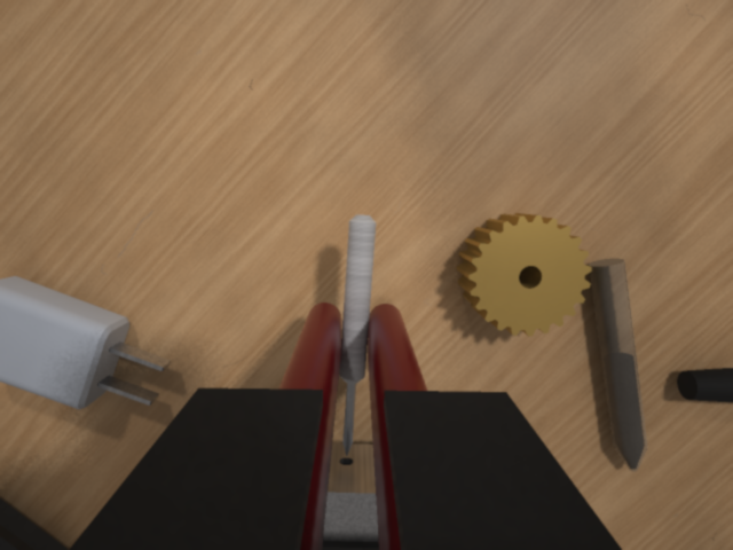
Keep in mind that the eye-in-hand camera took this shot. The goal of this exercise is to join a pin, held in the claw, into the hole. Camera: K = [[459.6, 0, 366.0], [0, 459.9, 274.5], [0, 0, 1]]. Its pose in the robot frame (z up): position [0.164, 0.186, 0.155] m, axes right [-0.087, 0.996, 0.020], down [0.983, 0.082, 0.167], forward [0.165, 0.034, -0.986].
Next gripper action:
It's lined up and straight, so guide it straight in.
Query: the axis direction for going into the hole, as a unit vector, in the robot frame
[1.00, 0.04, 0.00]
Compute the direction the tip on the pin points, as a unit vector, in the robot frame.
[1.00, 0.02, 0.02]
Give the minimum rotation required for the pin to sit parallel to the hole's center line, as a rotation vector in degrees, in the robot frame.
[0, 1, 1]
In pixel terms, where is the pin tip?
(346, 455)
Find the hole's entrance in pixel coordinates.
(346, 461)
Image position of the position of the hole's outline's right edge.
(353, 461)
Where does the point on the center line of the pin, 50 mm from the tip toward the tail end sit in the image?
(357, 291)
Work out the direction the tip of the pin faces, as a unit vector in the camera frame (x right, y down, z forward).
[-0.07, 0.99, 0.15]
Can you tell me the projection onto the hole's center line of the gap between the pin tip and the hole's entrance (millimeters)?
1.9 mm
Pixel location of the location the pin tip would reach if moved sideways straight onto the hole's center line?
(346, 455)
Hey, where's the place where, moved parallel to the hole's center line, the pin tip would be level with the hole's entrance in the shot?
(346, 461)
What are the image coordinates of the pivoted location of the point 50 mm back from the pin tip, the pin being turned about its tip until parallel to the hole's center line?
(353, 291)
